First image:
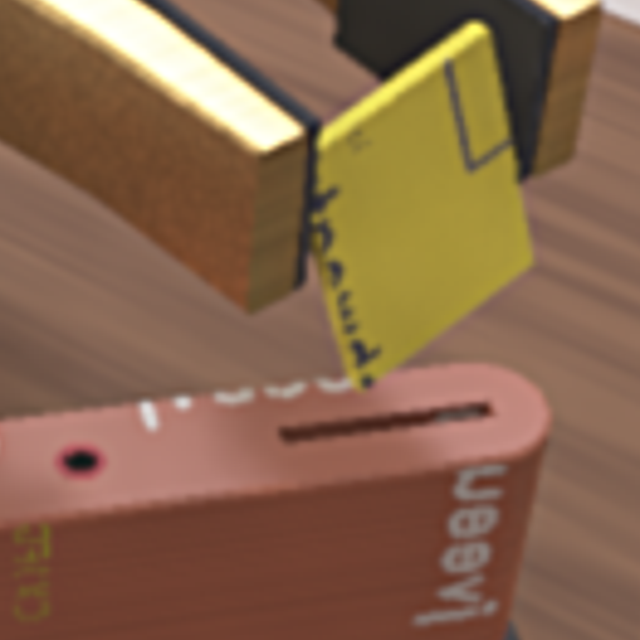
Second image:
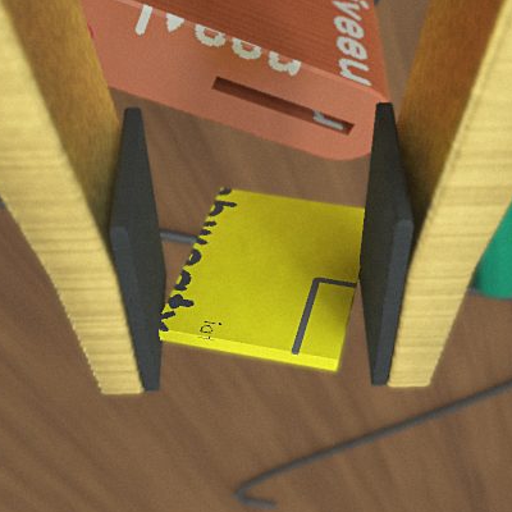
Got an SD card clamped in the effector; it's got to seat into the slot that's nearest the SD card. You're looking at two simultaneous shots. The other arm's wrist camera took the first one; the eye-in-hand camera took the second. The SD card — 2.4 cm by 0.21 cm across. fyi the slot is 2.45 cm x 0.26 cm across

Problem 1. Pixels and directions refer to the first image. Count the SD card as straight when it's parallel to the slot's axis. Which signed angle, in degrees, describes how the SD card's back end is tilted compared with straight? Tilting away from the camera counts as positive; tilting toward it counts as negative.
-6°
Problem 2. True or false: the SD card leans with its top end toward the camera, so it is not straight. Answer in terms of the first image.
True
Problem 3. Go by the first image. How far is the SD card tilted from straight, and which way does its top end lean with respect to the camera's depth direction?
6 degrees, top end toward the camera
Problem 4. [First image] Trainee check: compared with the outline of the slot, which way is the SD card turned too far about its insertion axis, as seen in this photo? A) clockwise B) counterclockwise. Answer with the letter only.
B
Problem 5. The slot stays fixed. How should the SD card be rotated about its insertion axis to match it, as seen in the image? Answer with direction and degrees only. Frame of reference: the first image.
clockwise 24 degrees
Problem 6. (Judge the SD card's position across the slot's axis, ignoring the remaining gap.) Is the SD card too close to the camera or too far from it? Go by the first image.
Too close
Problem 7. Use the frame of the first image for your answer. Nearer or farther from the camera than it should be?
nearer
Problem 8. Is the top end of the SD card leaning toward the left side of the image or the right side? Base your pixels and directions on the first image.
Left side
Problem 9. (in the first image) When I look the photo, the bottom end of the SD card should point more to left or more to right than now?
left
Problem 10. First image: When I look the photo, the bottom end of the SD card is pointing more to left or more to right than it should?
right
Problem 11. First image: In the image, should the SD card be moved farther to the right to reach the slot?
No
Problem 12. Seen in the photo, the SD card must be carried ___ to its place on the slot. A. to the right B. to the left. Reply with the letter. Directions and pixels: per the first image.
B
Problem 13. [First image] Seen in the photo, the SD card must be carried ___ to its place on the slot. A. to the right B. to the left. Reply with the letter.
B
